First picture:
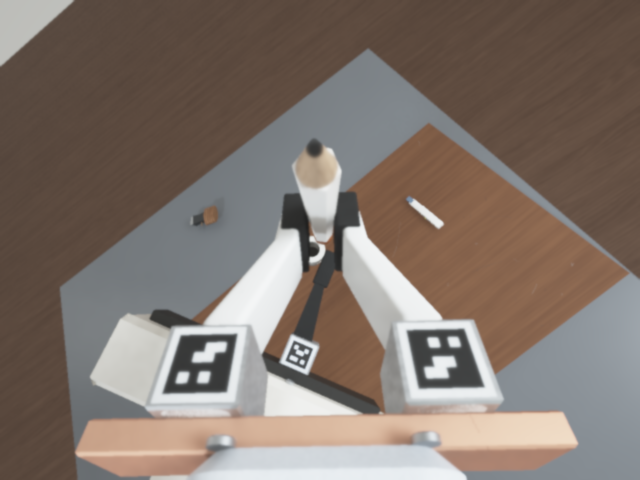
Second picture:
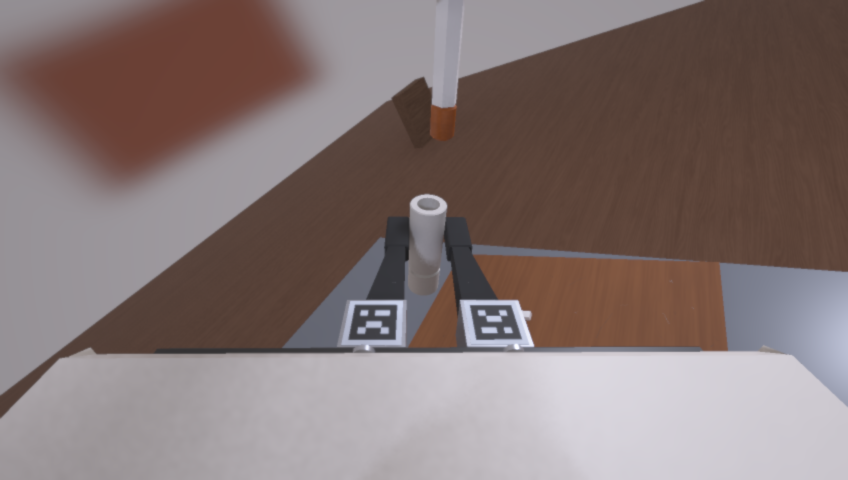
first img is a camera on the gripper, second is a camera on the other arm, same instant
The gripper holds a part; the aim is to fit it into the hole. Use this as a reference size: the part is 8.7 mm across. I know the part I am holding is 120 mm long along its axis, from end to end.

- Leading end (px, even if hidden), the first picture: (322, 236)
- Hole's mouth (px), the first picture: (311, 249)
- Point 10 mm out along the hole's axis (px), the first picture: (311, 247)
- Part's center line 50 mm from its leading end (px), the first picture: (321, 220)
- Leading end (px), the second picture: (441, 136)
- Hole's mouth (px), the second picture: (428, 204)
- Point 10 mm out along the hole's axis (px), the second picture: (430, 181)
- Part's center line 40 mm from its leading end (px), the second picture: (450, 2)
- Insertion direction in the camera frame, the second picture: [-0.05, 0.77, 0.64]
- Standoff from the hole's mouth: 25 mm
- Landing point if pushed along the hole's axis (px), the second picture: (436, 196)
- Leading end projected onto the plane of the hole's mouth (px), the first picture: (321, 242)
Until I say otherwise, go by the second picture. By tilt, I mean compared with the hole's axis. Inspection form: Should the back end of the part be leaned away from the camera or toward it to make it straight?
The back end should be leaned 2° away from the camera.
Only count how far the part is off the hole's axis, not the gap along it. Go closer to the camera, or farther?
Closer.
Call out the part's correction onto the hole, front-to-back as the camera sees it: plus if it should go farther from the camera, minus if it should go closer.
-6 mm
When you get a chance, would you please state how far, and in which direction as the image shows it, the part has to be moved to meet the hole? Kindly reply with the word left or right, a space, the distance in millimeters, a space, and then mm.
left 3 mm
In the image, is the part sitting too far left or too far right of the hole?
Right
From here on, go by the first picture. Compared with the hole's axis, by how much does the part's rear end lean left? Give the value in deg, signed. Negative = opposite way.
+2
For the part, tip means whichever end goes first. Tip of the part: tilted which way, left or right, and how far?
2° to the right
